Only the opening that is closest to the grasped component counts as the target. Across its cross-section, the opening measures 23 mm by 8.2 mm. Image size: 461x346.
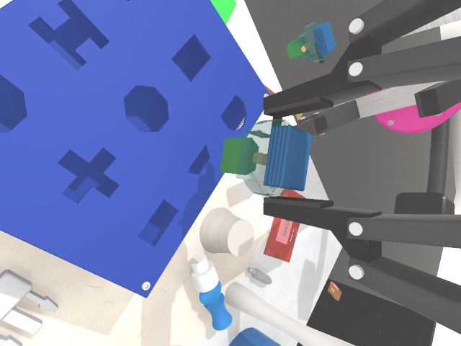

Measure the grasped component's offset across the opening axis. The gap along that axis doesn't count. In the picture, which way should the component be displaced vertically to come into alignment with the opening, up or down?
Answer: Down

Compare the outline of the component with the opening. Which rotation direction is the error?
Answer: Counterclockwise

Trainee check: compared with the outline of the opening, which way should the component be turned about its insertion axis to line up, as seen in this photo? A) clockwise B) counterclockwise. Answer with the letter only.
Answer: A

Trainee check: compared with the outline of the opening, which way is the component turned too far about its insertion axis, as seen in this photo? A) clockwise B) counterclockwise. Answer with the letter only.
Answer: B

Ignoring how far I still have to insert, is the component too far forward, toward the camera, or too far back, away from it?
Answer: It's too far back.

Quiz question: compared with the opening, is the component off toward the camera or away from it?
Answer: Away from it

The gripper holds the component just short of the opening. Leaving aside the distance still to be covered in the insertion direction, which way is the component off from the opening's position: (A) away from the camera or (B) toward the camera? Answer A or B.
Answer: A

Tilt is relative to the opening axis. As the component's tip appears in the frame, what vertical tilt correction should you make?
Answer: Tip tilted down

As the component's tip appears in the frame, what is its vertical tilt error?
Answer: Tip tilted up

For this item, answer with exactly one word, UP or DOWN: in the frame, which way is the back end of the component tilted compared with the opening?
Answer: DOWN
